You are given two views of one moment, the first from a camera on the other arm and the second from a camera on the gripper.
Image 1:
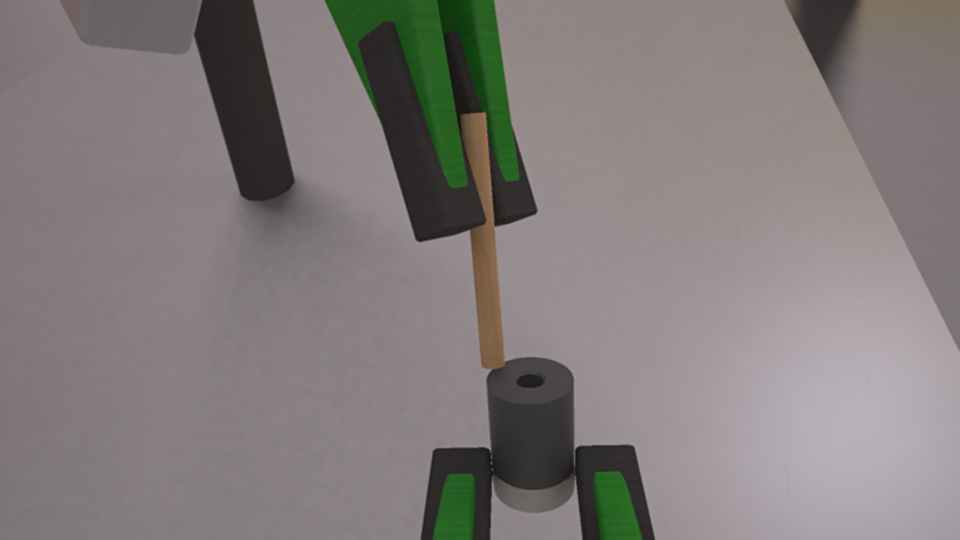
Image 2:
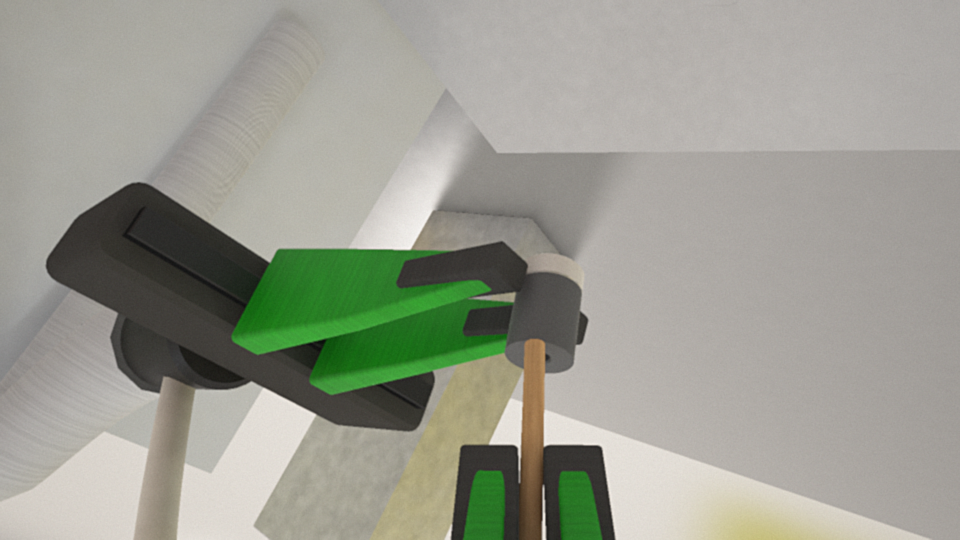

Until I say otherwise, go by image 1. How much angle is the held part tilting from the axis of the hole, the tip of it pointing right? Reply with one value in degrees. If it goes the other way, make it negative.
1
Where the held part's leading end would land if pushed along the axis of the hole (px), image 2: (535, 341)
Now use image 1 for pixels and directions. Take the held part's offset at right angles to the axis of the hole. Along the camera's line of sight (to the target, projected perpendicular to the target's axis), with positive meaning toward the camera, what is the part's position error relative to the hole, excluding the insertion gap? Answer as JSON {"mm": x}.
{"mm": -4}
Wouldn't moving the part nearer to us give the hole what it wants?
Yes
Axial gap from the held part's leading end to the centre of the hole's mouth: 1 mm
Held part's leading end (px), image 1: (493, 364)
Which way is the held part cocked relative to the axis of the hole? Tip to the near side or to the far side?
Near side
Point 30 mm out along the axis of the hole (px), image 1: (523, 220)
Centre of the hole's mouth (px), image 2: (538, 357)
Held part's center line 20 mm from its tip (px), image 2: (532, 429)
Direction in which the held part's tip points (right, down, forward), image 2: [0.08, -0.75, 0.66]
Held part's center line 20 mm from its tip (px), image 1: (484, 259)
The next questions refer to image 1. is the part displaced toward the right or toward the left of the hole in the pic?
toward the left
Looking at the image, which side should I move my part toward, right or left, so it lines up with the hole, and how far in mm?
Right, 7 mm
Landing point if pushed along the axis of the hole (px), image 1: (493, 368)
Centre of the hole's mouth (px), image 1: (529, 379)
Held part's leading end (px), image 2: (534, 344)
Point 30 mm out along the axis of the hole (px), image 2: (518, 491)
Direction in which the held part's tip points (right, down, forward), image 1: [0.08, 0.97, 0.21]
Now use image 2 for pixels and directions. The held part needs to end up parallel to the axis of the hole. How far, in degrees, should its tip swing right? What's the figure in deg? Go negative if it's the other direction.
6
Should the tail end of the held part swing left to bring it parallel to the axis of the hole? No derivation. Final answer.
Yes
